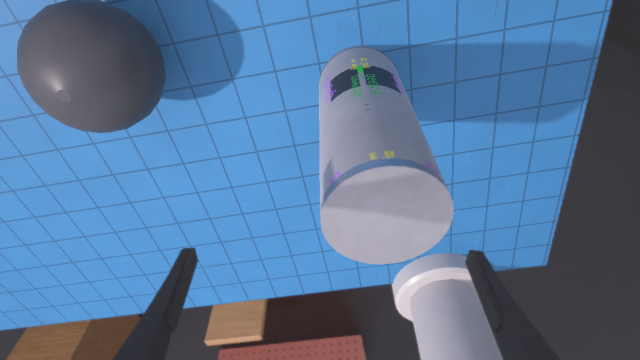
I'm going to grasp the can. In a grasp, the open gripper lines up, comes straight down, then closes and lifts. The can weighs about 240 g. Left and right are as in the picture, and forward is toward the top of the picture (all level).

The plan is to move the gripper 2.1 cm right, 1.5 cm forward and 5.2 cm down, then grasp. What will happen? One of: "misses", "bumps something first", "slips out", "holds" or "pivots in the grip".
slips out
